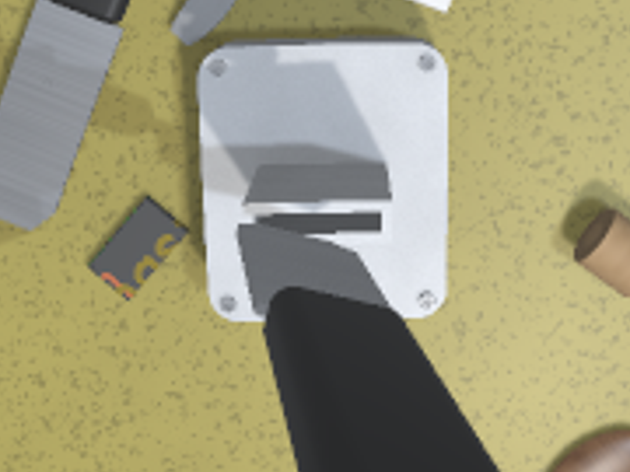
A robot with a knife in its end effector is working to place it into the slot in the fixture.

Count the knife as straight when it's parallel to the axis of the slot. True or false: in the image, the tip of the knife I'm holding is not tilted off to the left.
False
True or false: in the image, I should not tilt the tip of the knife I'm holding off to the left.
True
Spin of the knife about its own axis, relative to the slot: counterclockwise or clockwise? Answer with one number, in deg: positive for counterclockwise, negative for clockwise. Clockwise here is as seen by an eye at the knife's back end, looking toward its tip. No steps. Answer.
-17
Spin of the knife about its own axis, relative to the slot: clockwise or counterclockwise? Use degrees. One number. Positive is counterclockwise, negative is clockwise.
-17
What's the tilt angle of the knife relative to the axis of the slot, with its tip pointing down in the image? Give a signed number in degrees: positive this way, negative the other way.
+1
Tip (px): (293, 234)
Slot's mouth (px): (317, 223)
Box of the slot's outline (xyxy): [254, 211, 381, 235]
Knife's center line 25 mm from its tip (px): (305, 263)
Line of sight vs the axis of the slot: 14°
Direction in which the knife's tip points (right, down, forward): [-0.21, -0.34, 0.92]
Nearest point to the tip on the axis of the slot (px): (316, 234)
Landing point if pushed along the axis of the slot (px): (295, 223)
